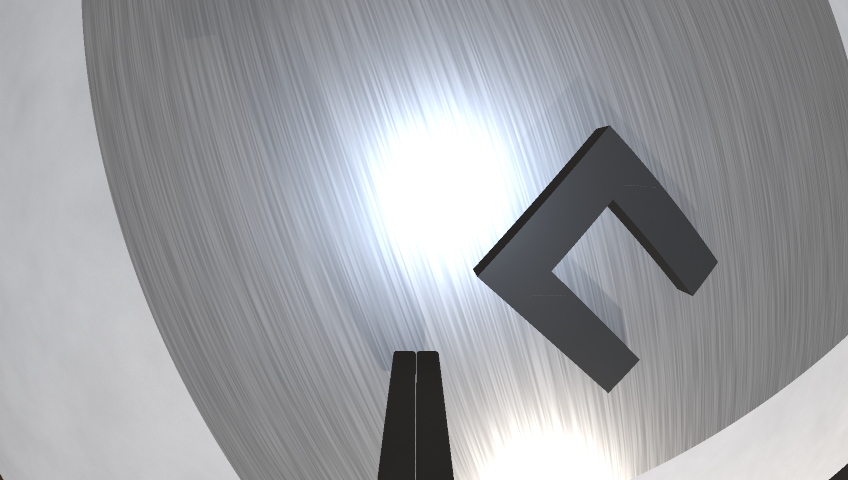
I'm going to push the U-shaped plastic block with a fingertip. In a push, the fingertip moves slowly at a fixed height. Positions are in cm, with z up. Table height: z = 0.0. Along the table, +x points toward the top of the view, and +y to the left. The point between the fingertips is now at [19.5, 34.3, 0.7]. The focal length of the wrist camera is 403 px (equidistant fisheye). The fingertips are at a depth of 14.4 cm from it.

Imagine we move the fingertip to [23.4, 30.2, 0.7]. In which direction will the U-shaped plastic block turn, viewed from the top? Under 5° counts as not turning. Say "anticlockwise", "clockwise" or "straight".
clockwise

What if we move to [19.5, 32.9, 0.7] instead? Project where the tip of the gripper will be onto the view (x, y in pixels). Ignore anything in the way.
[453, 377]

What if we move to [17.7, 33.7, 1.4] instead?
[433, 426]
